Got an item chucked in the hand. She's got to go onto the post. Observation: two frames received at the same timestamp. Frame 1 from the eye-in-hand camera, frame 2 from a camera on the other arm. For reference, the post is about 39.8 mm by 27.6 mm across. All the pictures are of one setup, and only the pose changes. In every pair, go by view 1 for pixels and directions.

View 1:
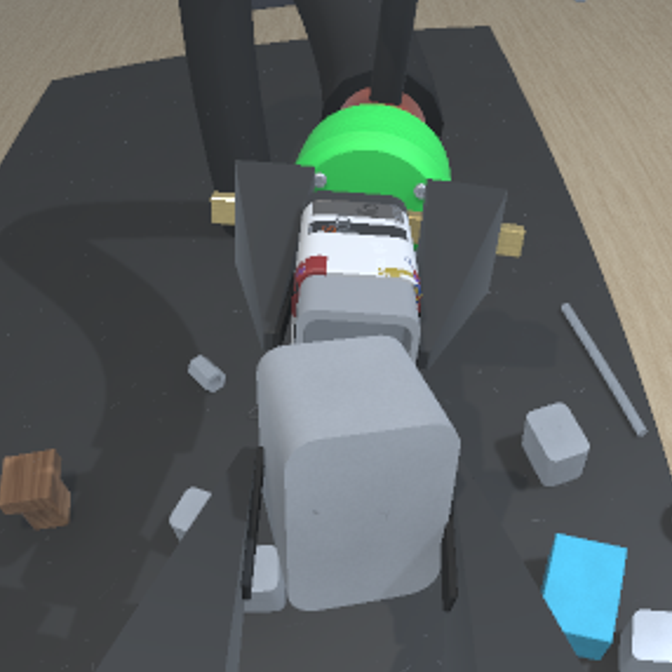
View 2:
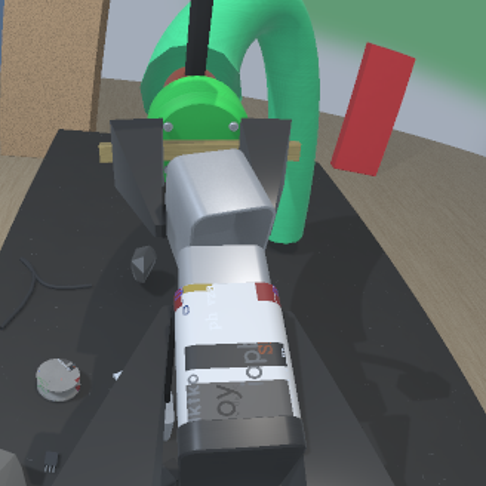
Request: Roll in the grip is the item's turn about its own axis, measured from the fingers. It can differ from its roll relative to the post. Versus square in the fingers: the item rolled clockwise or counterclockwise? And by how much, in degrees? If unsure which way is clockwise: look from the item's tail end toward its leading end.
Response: 3° counterclockwise

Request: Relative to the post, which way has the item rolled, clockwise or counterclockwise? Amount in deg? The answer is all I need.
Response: 3° counterclockwise

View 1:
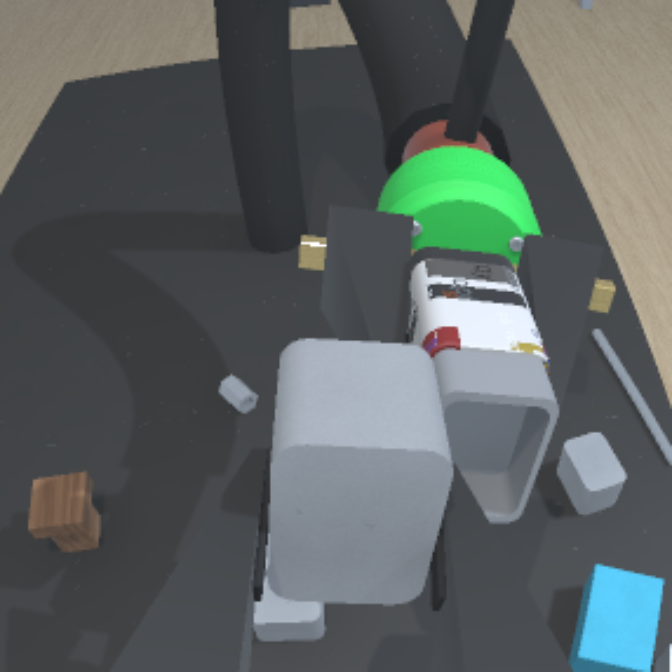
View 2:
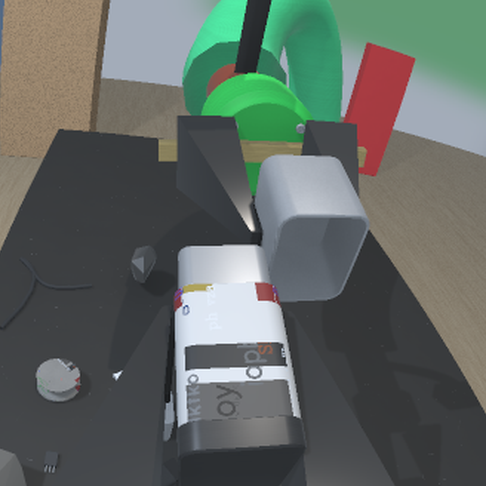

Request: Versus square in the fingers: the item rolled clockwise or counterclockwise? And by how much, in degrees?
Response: 0°

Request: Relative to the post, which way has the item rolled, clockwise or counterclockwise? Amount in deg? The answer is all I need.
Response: 1° counterclockwise

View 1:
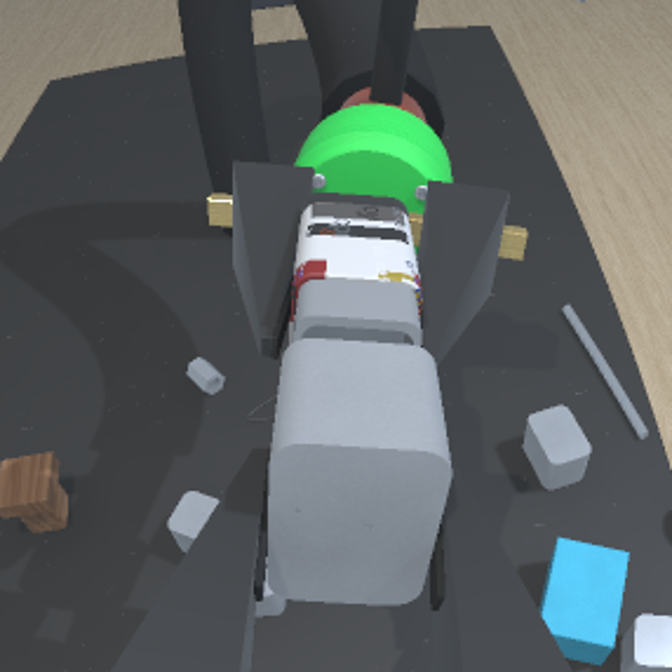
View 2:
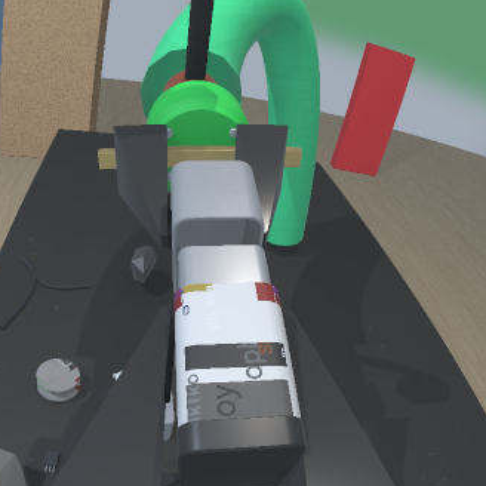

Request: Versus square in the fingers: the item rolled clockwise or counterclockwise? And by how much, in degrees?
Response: 0°

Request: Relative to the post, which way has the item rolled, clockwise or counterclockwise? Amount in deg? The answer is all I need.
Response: 0°

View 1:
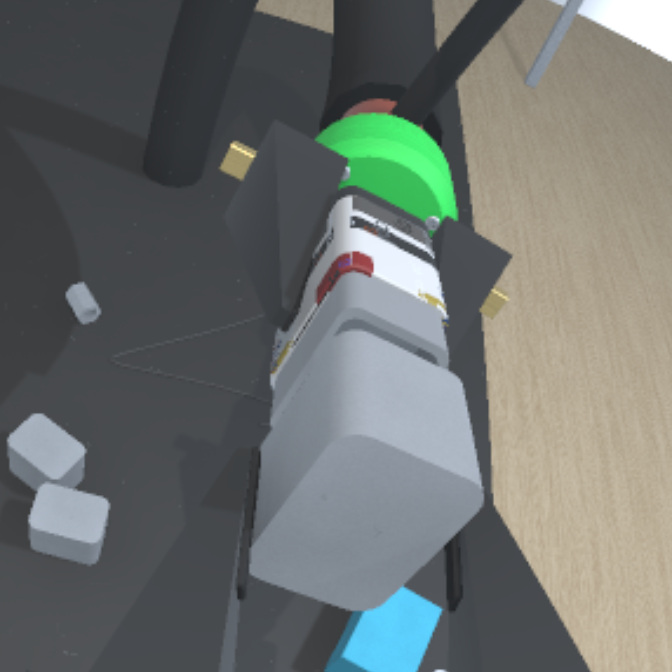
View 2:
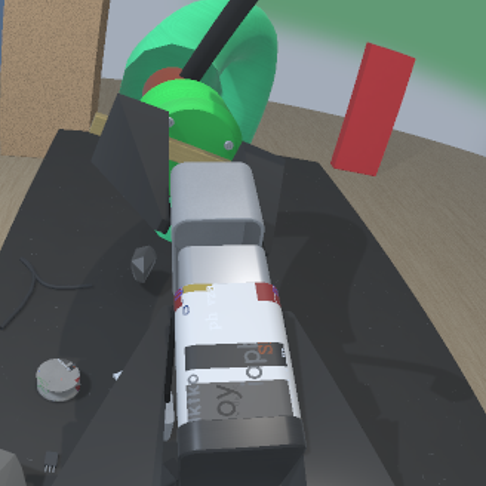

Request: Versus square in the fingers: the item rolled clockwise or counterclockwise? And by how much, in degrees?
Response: 25° clockwise

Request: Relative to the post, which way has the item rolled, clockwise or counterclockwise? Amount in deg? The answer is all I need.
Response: 0°

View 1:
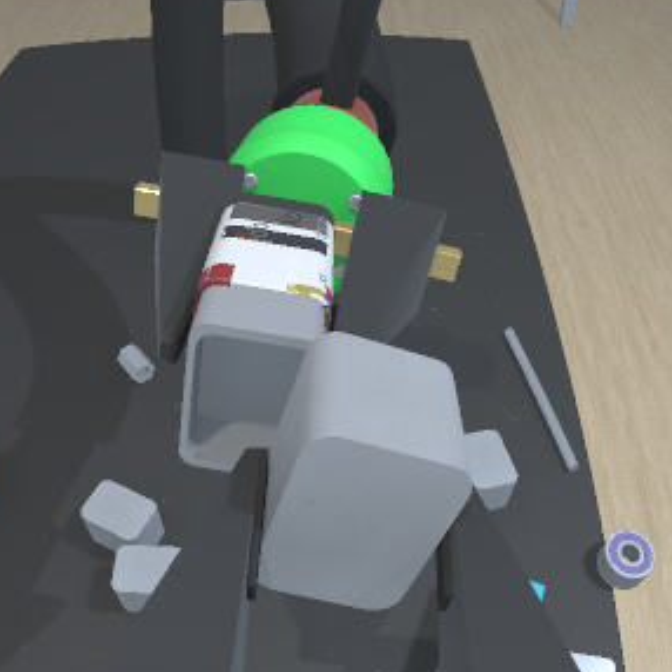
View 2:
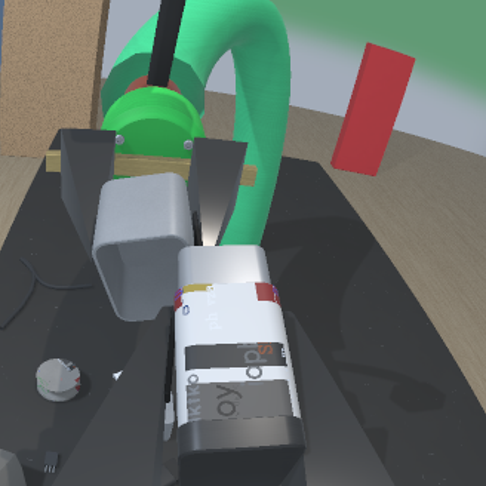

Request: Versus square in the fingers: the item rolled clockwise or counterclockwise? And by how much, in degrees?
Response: 14° clockwise

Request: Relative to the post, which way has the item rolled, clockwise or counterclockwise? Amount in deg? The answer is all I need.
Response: 7° clockwise

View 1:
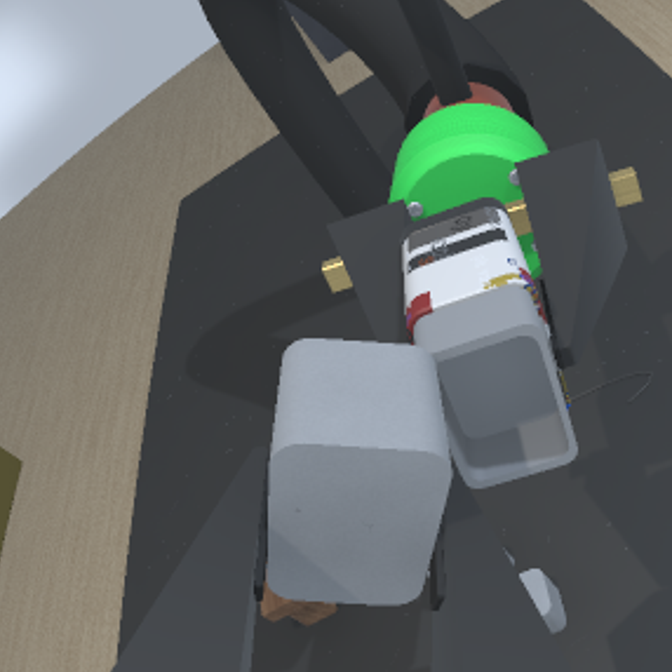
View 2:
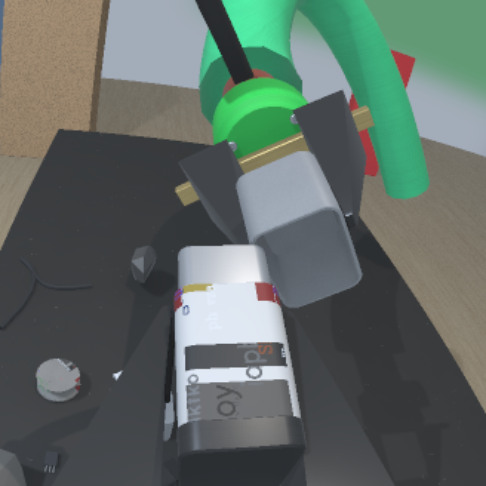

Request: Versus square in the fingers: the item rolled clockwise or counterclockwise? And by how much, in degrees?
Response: 0°

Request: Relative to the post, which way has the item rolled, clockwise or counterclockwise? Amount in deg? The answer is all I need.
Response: 28° clockwise
